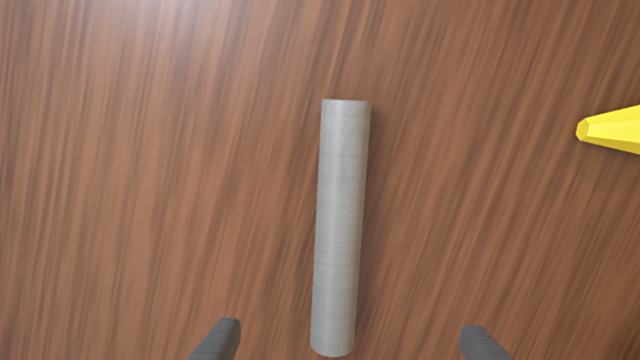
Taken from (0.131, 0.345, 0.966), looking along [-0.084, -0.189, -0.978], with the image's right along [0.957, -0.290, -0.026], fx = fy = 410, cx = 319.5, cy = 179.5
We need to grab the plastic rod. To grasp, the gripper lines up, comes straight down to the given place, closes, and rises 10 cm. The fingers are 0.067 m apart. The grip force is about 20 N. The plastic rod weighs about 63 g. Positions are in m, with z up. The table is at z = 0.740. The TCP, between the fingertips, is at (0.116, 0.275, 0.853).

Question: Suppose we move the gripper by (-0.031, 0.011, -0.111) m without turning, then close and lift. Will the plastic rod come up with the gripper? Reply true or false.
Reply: false
